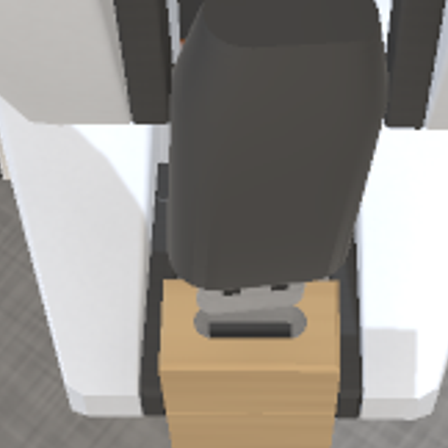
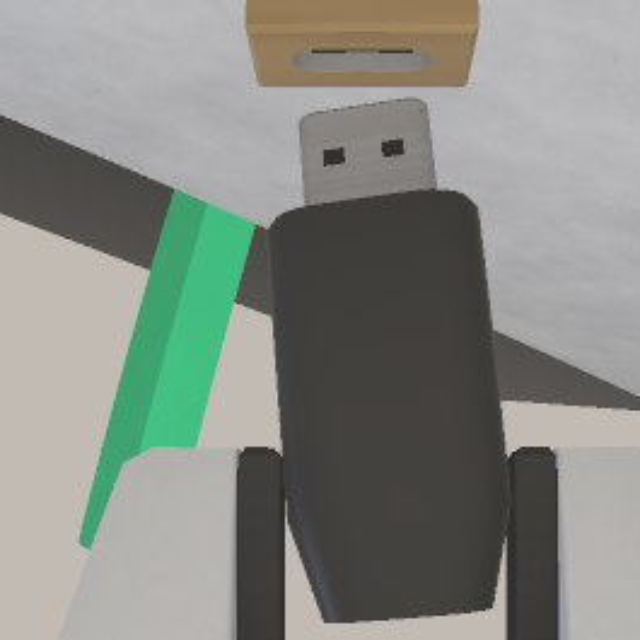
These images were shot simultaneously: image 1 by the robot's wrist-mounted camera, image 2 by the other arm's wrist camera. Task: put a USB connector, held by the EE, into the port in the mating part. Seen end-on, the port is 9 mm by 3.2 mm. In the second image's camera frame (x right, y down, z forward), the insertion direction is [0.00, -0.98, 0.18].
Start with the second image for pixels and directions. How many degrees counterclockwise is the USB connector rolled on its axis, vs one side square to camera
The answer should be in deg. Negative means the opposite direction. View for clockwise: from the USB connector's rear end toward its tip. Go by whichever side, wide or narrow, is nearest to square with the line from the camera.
+8
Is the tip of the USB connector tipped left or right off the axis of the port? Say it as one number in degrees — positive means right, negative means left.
-5
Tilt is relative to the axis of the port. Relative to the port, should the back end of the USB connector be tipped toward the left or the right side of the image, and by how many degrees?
Toward the left side, 5 degrees
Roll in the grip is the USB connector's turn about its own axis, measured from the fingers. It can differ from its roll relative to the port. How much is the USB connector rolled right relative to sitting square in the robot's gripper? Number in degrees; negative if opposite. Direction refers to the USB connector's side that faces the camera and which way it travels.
-11
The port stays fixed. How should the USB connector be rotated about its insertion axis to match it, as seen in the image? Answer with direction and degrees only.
clockwise 10 degrees
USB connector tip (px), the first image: (249, 297)
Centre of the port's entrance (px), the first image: (250, 321)
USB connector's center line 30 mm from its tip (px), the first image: (290, 22)
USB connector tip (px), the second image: (362, 111)
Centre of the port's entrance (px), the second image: (362, 60)
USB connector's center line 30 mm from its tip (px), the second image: (407, 597)
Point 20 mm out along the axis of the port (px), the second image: (362, 366)
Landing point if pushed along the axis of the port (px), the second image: (362, 60)
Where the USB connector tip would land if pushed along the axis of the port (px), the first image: (250, 321)
